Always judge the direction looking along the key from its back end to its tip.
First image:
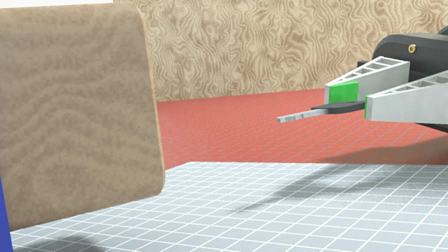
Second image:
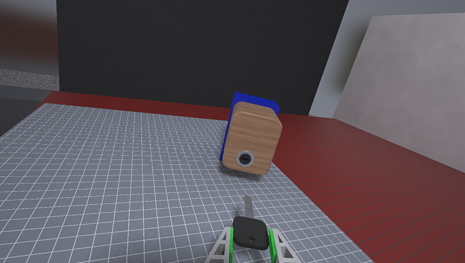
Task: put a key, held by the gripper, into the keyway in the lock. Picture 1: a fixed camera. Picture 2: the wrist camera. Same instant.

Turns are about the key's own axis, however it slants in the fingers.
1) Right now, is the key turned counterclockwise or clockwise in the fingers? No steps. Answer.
clockwise

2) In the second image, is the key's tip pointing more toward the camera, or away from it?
away
